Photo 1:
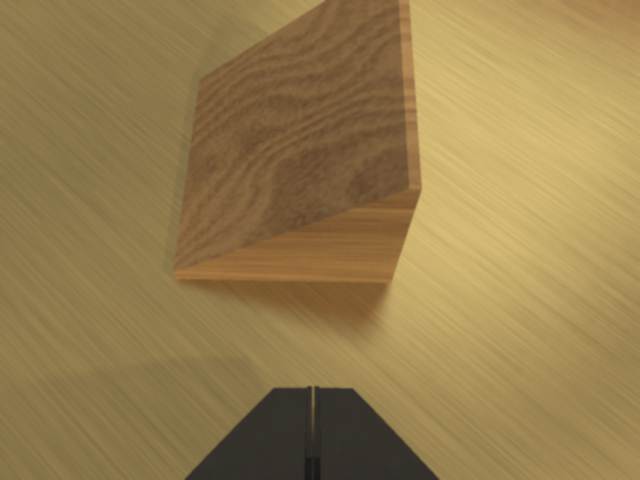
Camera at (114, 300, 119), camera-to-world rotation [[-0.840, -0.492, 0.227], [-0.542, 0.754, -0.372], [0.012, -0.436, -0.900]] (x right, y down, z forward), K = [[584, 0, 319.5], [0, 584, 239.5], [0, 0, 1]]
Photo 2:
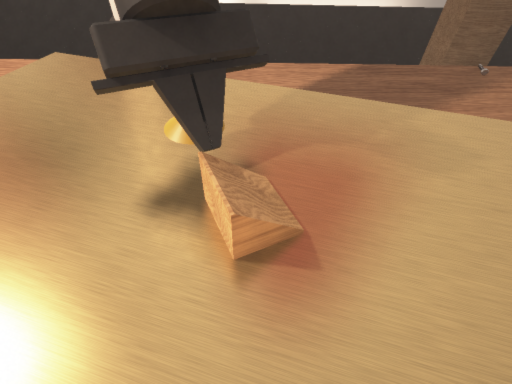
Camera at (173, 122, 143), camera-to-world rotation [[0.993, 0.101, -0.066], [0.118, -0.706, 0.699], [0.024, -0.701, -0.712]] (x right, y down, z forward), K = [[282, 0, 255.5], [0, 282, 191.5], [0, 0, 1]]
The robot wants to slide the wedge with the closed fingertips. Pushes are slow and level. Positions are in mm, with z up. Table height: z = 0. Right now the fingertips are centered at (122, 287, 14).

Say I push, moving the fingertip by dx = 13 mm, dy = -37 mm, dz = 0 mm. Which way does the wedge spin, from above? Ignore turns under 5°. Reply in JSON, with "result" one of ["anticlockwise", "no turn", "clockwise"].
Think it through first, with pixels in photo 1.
The push goes from (313, 423) to (357, 225).
In photo 1, it goes mostly up.
The center of mass is at (317, 143).
The push's line passes right of the center of mass.
Pushing up, right of the center of mass, turns it counterclockwise.
Answer: {"result": "anticlockwise"}

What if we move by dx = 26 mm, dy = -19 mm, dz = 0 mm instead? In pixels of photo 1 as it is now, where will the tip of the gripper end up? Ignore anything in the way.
(252, 261)

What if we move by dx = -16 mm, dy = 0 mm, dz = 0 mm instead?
(391, 475)
